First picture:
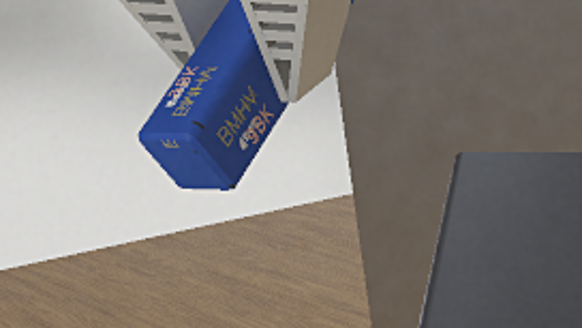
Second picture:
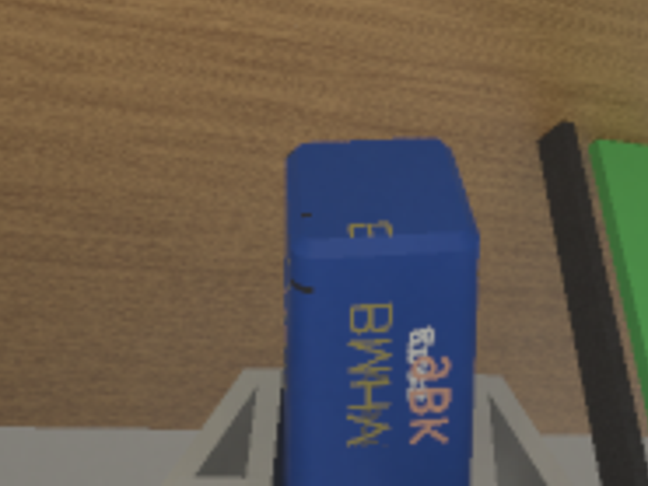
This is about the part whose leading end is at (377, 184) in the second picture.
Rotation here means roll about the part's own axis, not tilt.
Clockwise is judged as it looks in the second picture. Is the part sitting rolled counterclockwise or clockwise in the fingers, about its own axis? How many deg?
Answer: counterclockwise, 7 degrees

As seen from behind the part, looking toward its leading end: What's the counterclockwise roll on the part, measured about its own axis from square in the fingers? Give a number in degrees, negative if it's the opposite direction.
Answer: -7

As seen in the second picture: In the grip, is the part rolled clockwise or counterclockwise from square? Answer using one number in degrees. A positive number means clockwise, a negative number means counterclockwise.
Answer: -7

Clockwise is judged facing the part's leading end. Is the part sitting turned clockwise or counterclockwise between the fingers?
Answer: counterclockwise
